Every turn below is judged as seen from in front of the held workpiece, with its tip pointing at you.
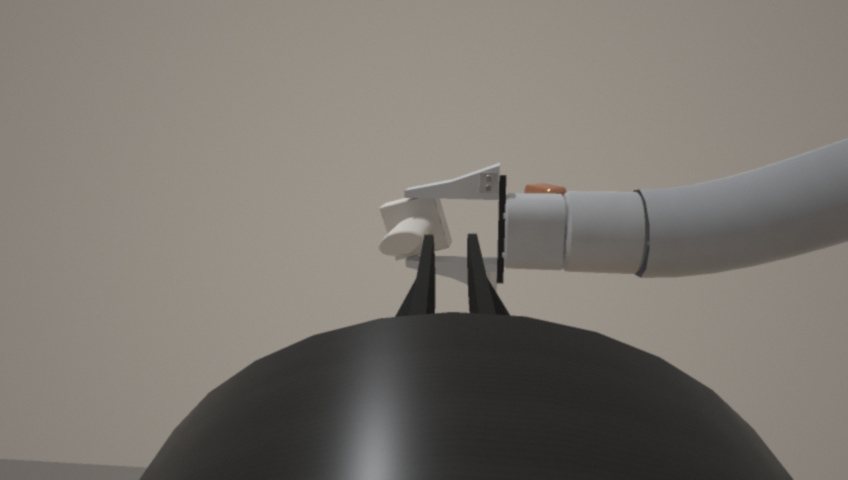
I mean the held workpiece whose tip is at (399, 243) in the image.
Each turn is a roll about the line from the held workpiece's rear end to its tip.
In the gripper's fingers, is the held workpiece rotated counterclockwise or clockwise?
Counterclockwise
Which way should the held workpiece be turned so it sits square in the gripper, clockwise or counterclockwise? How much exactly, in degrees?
16.0 deg clockwise
